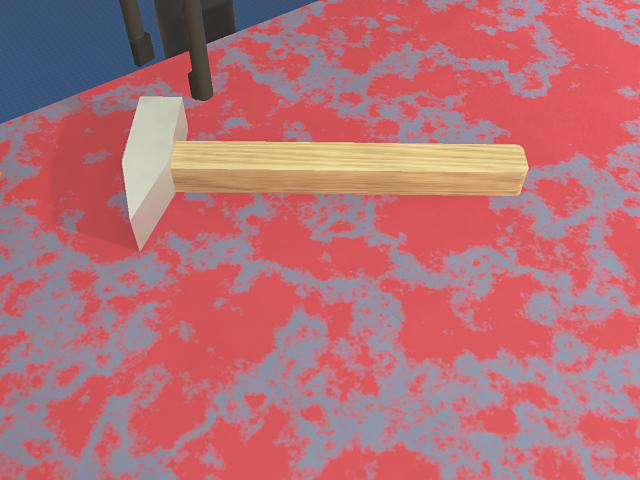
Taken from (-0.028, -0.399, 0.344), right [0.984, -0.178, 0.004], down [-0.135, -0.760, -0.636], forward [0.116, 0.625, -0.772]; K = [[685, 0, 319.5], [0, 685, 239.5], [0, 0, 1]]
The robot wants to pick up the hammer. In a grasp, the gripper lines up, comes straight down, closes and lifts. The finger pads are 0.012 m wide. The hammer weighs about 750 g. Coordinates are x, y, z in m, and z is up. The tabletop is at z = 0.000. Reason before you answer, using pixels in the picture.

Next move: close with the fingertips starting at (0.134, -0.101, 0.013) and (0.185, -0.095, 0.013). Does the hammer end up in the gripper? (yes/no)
Open fingertips: (477, 183) and (544, 167)
Their height above the table: 0.013 m
Way in: a finger hits the hammer at (473, 167).
Answer: no
